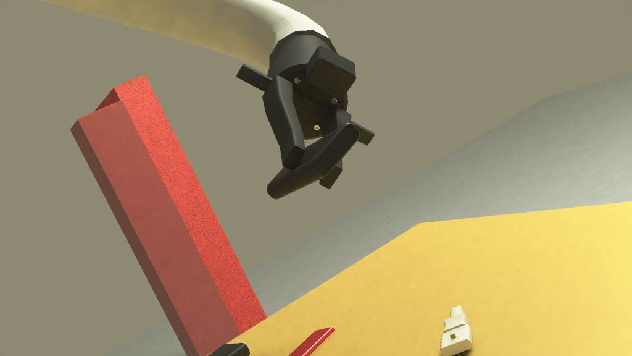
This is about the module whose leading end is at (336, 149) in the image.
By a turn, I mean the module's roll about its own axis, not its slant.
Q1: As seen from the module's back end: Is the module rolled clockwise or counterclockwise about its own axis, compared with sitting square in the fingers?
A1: counterclockwise
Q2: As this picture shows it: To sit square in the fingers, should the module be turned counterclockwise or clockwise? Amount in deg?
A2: counterclockwise, 19.6°
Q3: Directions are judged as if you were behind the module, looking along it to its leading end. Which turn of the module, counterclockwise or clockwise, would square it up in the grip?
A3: clockwise
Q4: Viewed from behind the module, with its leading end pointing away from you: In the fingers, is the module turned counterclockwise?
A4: yes
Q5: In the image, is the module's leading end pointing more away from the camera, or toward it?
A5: toward
